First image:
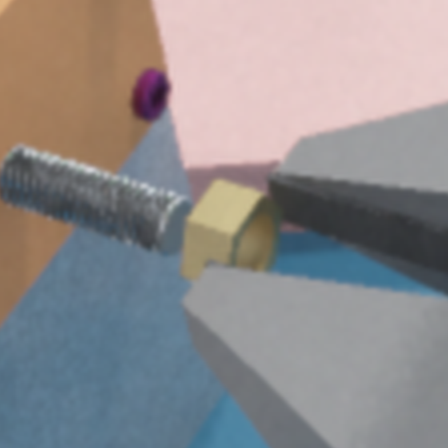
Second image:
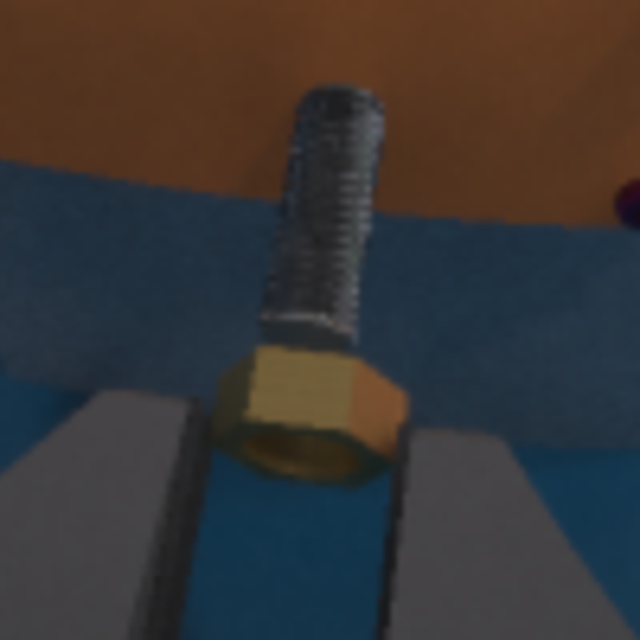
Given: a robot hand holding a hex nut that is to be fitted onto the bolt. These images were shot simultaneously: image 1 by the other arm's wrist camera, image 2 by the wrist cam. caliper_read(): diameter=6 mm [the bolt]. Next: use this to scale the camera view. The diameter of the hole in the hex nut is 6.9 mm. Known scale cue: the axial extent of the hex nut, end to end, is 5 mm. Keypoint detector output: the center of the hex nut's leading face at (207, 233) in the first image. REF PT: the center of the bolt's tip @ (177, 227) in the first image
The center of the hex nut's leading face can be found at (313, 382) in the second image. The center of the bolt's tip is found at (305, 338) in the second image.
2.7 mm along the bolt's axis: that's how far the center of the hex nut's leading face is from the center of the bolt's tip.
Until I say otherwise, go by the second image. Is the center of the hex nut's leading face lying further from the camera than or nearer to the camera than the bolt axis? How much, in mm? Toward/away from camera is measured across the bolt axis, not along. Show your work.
The second image: leading end at (313, 382), bolt at (305, 338)
The first image: leading end at (207, 233), bolt at (177, 227)
Let g be the gap along the axis, d the offset away from the second image's camera, and s the offset to the right in the second image
s ≈ 0.9 mm
In the second image it looks 2.6 mm out along the axis: 0.9 g + 0.44 d = 2.6
In the first image it looks -0.3 mm across the axis (down is positive): 0.69 d - 0.72 s = -0.3
Solving: g = 2.6 mm, d = 0.5 mm
Answer: Further, 0.5 mm
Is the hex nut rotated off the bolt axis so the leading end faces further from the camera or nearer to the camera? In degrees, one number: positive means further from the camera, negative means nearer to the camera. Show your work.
Leading end at (313, 382)
10 mm back along its center line: (291, 530)
If it were straight, that would be at (291, 530)
The difference has a component of 0.0 px further from the camera
At about 5.2 px/mm, that's 0.0 / 5.2 = 0.0 mm
Its back end leans asin(0.0 / 10) = 0° that way
Answer: 0
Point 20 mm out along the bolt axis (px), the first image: (367, 289)
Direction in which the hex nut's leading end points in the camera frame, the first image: [-0.91, -0.30, 0.30]
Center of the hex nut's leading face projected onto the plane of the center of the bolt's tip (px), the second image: (319, 344)
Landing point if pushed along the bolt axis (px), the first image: (182, 225)
